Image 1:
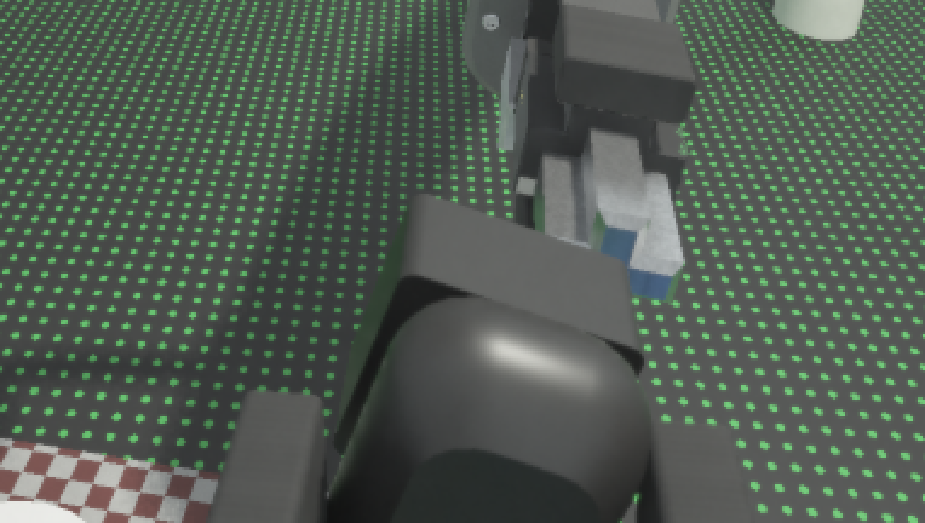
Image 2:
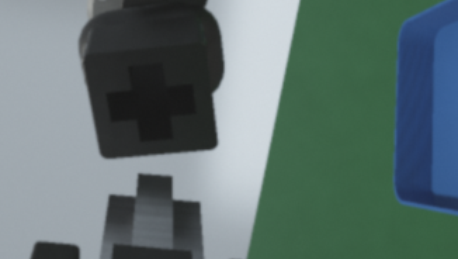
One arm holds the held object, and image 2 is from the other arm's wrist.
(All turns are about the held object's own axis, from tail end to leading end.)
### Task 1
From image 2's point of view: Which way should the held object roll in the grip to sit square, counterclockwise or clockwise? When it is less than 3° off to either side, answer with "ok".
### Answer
clockwise
